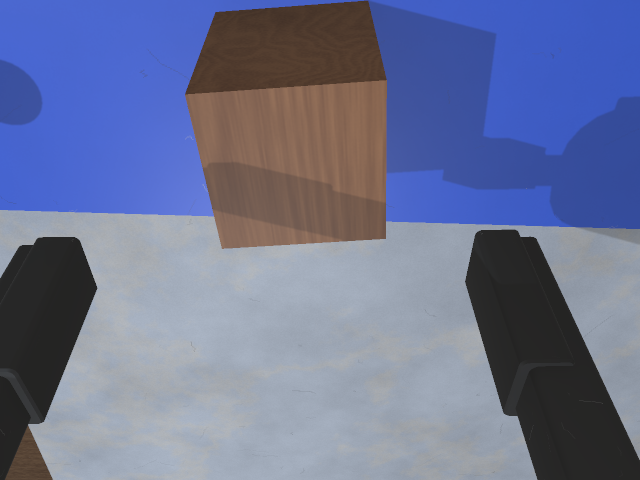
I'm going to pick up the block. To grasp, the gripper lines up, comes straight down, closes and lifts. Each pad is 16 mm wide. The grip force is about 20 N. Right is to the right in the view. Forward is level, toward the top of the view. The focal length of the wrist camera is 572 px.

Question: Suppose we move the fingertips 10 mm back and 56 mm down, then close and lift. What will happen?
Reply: It's held firmly, and lifts cleanly.
